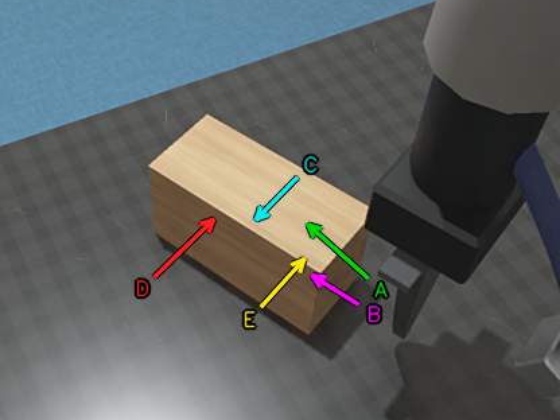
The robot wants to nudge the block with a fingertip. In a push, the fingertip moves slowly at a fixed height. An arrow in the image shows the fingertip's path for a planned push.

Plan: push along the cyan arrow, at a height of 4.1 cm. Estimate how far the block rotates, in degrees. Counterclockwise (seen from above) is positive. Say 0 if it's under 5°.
0
